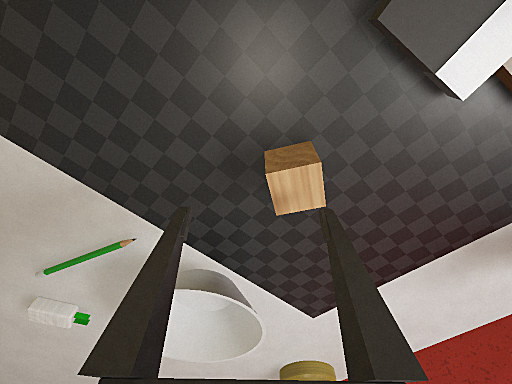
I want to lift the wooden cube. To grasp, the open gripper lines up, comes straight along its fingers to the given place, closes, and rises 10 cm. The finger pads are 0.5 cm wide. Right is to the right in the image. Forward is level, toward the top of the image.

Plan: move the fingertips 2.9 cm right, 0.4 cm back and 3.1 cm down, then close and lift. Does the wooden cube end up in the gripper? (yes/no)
yes

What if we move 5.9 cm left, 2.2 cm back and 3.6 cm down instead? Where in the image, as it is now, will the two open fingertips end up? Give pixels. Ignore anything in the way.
(130, 201) and (226, 203)

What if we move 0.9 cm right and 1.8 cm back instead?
(211, 231) and (329, 233)

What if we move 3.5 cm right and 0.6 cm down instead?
(253, 203) and (376, 204)

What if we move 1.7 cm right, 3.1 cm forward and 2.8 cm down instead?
(223, 139) and (345, 141)

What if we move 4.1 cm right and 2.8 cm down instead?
(263, 183) and (371, 185)

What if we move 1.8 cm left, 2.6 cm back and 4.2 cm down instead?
(186, 201) and (279, 203)
